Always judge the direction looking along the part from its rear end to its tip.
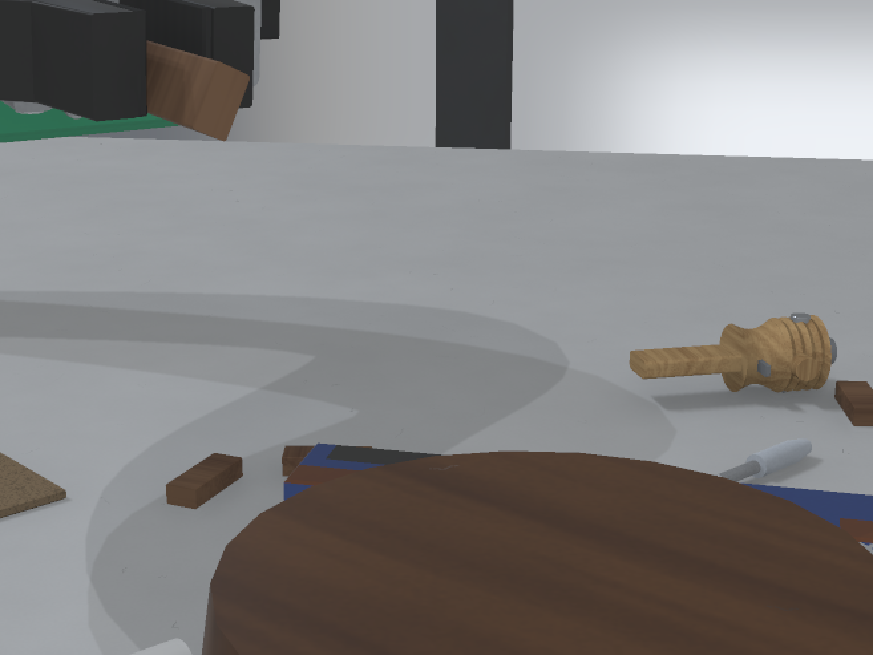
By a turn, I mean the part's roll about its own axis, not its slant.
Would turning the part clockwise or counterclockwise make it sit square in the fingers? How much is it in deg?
24.3° clockwise
